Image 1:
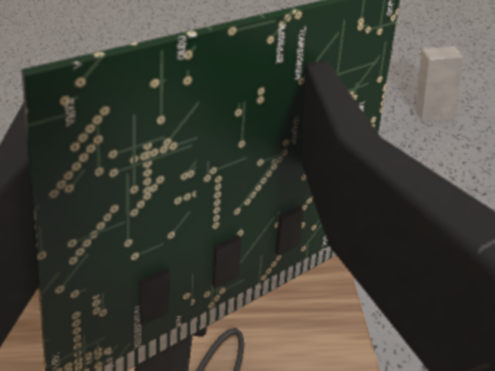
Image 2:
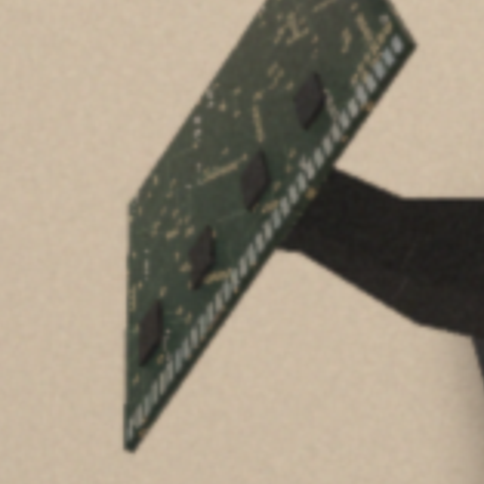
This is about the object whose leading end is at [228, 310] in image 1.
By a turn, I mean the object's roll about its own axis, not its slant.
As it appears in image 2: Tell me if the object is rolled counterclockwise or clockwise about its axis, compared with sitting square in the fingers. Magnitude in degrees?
Clockwise, 27°
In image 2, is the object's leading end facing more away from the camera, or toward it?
Toward
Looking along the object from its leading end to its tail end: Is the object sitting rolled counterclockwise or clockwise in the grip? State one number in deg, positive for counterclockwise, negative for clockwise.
-27
